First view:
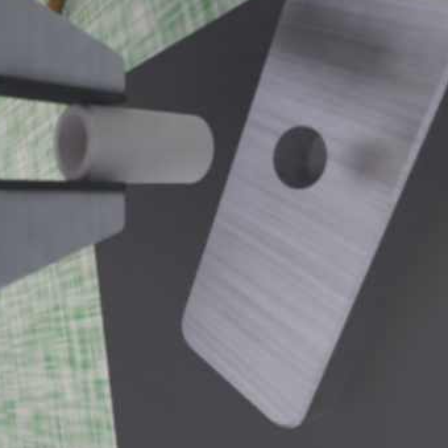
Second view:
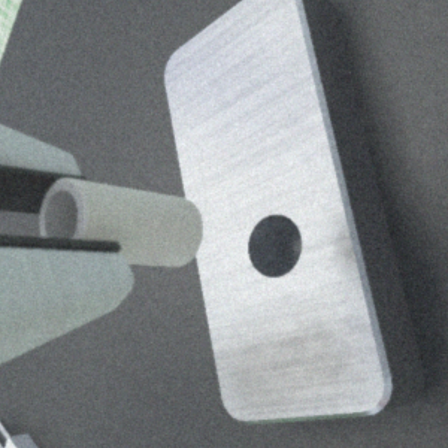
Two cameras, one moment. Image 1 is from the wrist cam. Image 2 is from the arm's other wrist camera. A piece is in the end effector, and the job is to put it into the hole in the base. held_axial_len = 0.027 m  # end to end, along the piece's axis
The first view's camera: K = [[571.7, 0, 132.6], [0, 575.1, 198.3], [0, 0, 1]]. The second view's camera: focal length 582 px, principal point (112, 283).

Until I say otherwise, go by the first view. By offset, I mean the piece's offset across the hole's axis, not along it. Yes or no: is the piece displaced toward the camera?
No
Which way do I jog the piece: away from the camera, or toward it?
toward
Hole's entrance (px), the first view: (299, 157)
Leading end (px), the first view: (189, 149)
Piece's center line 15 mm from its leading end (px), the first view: (127, 145)
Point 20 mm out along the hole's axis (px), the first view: (241, 153)
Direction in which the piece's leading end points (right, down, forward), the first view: [0.79, -0.01, 0.62]
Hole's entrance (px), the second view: (273, 246)
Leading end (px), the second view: (177, 232)
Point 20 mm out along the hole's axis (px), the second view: (215, 241)
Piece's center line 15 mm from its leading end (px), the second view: (116, 225)
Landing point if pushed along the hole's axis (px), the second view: (280, 241)
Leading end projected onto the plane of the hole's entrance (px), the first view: (292, 156)
